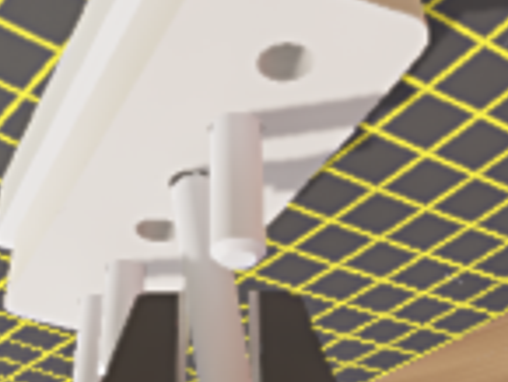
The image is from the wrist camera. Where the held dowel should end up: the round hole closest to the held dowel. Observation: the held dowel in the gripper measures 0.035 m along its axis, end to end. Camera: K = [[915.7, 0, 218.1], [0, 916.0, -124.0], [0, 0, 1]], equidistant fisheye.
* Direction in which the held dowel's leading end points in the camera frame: [-0.14, -0.62, 0.77]
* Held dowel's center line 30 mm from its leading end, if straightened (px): [190, 369]
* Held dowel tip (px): [193, 182]
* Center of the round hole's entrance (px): [193, 183]
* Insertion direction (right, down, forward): [0.00, -0.60, 0.80]
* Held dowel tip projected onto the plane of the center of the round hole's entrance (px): [193, 179]
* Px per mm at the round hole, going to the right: 6.8
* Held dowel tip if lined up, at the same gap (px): [193, 186]

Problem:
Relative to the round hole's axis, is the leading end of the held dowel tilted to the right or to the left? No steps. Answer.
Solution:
Left

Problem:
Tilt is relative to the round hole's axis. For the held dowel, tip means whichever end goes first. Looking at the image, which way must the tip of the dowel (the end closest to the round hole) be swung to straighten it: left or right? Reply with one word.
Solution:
right
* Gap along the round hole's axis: 0.5 mm

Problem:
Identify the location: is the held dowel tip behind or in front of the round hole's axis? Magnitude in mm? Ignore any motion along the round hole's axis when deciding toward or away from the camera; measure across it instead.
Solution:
In front, 1.1 mm
